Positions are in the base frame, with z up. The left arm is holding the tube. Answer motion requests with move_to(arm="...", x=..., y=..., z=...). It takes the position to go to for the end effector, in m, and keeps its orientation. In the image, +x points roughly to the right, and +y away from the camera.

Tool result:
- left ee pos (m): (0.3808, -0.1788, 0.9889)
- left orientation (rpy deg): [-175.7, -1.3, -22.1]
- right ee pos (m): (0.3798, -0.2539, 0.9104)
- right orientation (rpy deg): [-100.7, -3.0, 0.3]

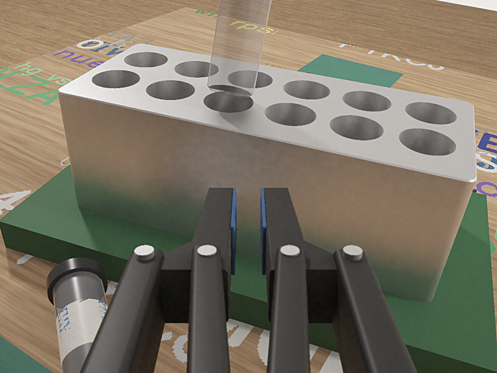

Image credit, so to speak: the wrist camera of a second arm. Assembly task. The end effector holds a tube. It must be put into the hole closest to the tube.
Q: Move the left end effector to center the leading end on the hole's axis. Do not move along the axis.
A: move_to(arm="left", x=0.3802, y=-0.1781, z=0.9889)
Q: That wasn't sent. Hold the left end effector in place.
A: move_to(arm="left", x=0.3808, y=-0.1788, z=0.9889)
